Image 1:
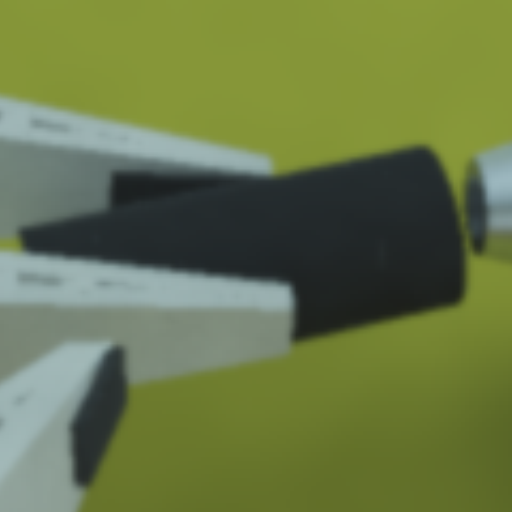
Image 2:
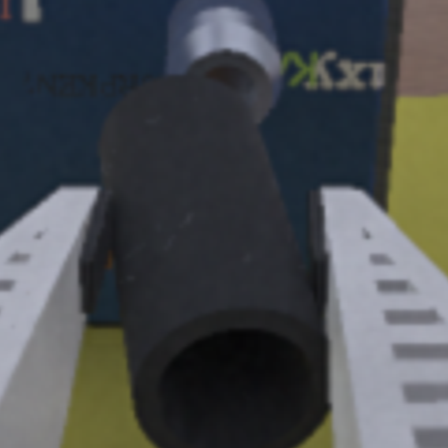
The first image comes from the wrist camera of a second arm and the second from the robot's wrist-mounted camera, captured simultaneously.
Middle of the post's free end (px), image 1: [475, 207]
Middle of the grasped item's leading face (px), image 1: [441, 224]
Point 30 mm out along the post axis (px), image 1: [210, 222]
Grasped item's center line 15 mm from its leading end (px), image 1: [319, 251]
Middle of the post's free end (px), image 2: [225, 93]
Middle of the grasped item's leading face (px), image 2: [179, 145]
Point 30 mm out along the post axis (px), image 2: [235, 196]
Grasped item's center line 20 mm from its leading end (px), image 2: [199, 233]
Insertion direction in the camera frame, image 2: [-0.05, -0.41, 0.91]
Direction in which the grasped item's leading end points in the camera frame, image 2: [-0.16, -0.51, 0.85]
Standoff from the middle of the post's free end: 2 mm
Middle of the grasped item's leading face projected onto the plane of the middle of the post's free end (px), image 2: [179, 138]
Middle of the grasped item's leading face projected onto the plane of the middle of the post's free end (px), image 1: [459, 223]

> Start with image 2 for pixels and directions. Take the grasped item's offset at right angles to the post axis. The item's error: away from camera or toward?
Away from the camera.

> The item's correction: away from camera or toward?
Toward the camera.

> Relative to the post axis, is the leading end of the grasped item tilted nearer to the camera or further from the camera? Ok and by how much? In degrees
6.6° nearer

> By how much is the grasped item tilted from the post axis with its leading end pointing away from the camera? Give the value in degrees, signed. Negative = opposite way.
-6.6

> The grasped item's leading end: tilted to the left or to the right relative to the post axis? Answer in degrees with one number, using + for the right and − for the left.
-5.9

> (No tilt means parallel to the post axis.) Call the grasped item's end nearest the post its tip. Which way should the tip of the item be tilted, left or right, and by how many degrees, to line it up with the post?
Right, 5.9 degrees

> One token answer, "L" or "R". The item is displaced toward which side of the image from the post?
L

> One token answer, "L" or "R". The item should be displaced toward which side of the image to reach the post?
R

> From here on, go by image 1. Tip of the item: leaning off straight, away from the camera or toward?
Away

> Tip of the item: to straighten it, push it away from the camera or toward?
Toward
